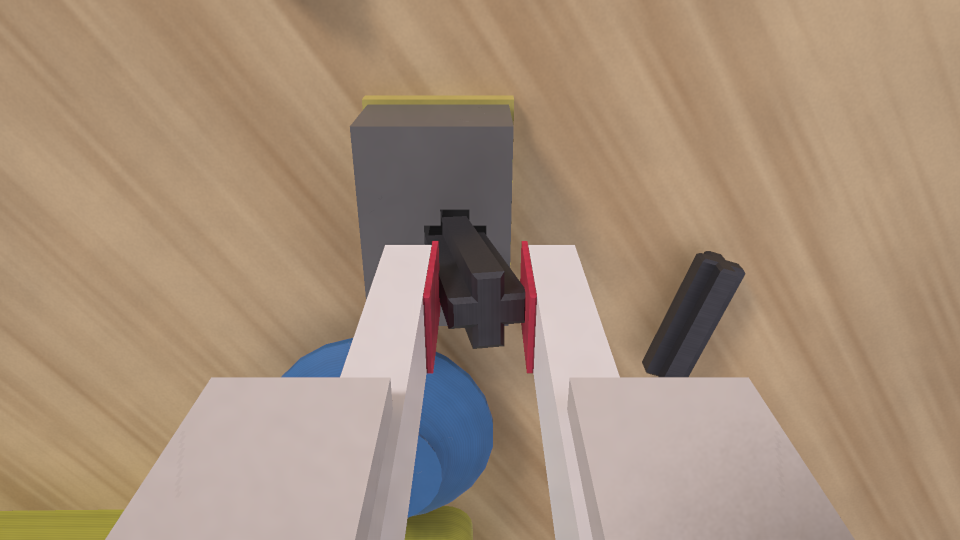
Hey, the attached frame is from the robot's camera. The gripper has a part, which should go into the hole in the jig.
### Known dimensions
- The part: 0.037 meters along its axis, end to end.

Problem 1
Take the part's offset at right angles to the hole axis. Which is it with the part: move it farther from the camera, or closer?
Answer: Move it farther from the camera, 2.1 mm.

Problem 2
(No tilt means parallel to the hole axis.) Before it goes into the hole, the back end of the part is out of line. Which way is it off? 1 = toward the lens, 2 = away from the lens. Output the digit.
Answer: 1

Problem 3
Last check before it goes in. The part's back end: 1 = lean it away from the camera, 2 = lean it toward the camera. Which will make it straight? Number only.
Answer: 1

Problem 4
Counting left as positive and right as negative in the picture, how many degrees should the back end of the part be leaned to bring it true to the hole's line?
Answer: 9.4°

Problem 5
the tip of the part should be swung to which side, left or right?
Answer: right

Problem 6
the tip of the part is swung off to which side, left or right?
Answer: left
